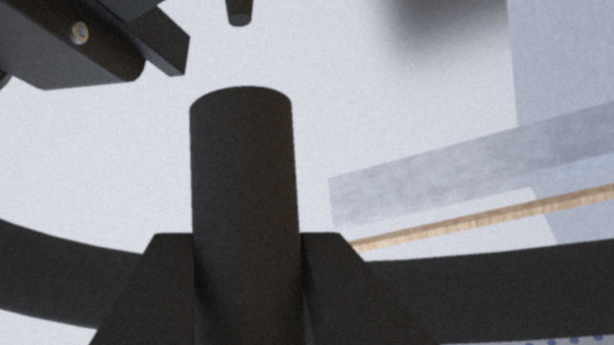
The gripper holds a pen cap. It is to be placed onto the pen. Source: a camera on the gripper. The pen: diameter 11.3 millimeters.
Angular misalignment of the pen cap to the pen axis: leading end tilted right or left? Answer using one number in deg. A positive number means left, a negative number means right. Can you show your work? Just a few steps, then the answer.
Leading end at (239, 107)
30 mm back along its center line: (248, 314)
If it were straight, that would be at (245, 314)
The difference has a component of 3.7 px right
At about 7.39 px/mm, that's 3.7 / 7.39 = 0.5 mm
Its rear end leans asin(0.5 / 30) = 1° that way, so its leading end points left
=> 1
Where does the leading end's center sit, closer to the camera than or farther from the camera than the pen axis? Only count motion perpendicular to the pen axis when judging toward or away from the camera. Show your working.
Leading end at (239, 107), pen at (239, 20)
Gap along the axis ≈ 12.3 mm
Pushed straight on, it lands at (237, 30)
Its miss has a component of 9.6 px farther from the camera
Scale that way ≈ 3.75 px/mm
Offset = 9.6 / 3.75 = 2.6 mm
=> Farther
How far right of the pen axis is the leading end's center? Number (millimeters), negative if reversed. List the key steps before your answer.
Leading end at (239, 107), pen at (239, 20)
Gap along the axis ≈ 12.3 mm
Pushed straight on, it lands at (237, 30)
Its miss has a component of 2.3 px left
Scale that way ≈ 6.8 px/mm
Offset = 2.3 / 6.8 = 0.3 mm
=> -0.3
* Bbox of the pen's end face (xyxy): [228, 14, 251, 27]
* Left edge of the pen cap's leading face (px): (189, 111)
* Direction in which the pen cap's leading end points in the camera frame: [-0.02, -0.98, 0.18]
